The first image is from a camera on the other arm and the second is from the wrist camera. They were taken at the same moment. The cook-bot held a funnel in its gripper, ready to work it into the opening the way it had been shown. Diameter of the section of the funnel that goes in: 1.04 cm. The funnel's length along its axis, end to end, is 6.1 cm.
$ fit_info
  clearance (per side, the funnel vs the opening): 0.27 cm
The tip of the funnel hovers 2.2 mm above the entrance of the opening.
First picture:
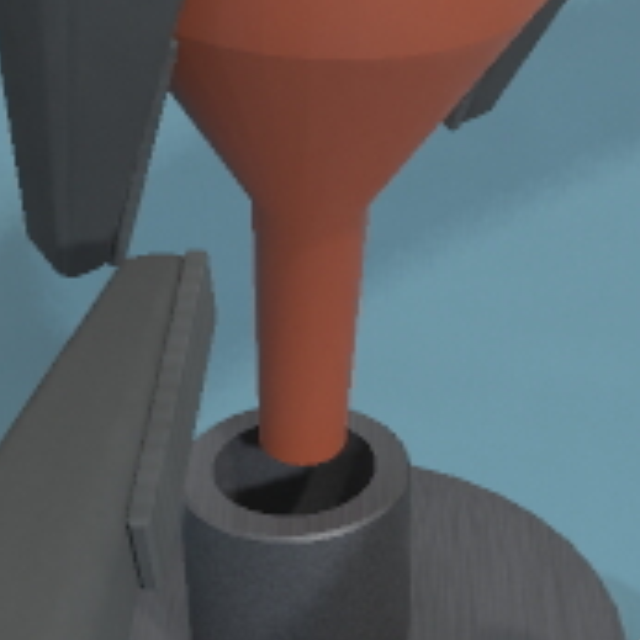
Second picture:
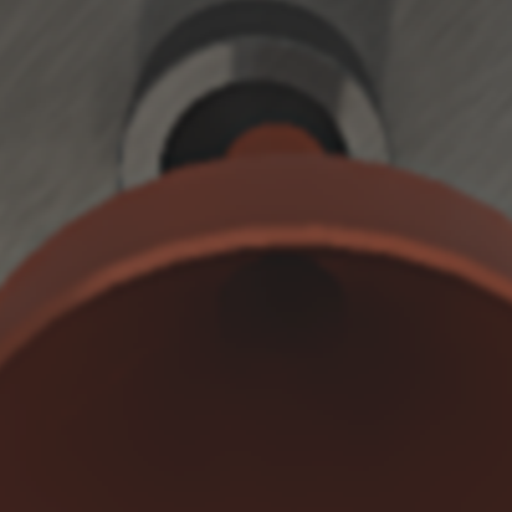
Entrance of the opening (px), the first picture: [294, 465]
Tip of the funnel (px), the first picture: [302, 437]
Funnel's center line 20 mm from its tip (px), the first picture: [308, 267]
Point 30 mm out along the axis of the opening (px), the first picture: [283, 191]
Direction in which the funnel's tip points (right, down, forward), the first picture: [-0.09, 0.83, 0.55]
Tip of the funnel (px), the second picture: [275, 174]
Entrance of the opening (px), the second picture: [255, 174]
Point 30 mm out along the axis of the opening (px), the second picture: [257, 290]
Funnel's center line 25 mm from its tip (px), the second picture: [281, 299]
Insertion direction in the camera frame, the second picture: [0.00, -0.29, 0.96]
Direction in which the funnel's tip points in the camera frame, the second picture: [0.00, -0.38, 0.93]
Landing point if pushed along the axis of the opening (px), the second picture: [275, 167]
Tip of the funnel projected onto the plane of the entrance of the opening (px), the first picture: [303, 455]
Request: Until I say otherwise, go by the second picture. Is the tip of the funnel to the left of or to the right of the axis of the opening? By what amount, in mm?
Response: 1.6 mm right
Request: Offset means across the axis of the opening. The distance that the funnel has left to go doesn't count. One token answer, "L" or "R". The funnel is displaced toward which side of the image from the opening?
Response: R
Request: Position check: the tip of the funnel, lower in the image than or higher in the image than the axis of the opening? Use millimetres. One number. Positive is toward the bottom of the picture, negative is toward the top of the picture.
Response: -0.6
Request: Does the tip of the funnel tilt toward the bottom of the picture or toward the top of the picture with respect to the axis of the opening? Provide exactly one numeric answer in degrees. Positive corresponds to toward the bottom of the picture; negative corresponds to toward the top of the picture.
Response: -5
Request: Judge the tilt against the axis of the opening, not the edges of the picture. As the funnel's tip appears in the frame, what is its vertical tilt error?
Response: Tip tilted up
